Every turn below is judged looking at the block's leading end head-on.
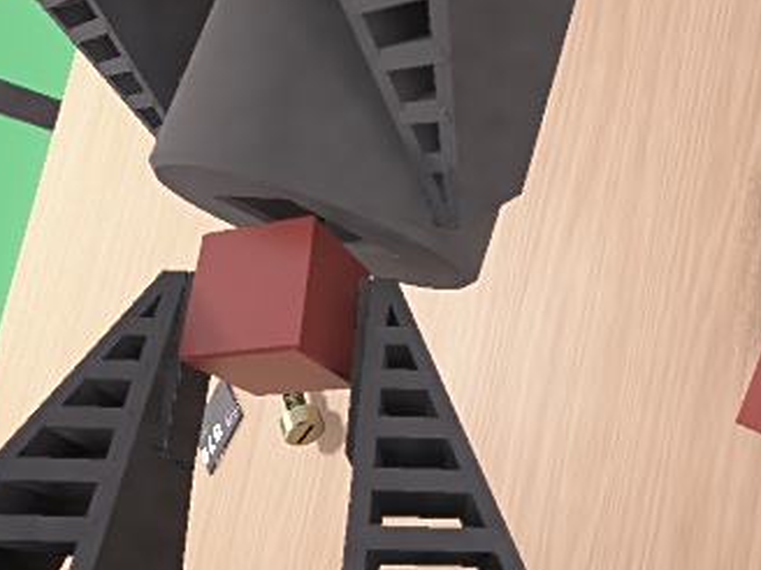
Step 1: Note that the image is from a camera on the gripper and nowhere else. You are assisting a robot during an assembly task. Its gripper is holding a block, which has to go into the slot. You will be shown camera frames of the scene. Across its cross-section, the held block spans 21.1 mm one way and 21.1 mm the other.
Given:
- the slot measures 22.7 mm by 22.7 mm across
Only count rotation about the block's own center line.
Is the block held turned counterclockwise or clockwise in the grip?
Clockwise
